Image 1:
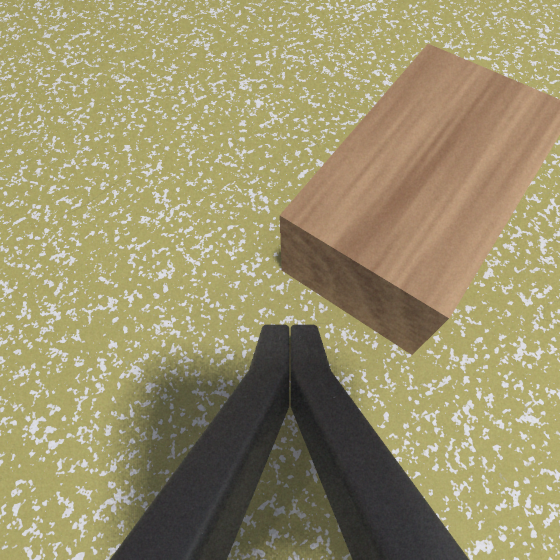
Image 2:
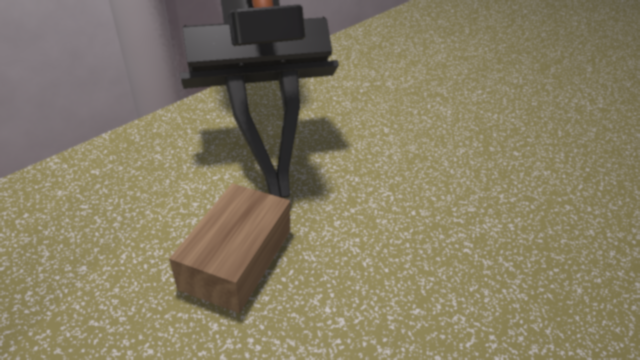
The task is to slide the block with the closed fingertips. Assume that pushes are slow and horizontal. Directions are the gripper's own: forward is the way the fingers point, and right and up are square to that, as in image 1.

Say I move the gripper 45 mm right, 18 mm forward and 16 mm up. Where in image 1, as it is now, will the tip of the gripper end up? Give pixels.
(436, 270)

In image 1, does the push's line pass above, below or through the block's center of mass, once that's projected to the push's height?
Below it

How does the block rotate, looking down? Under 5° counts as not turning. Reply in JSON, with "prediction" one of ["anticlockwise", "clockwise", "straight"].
{"prediction": "anticlockwise"}
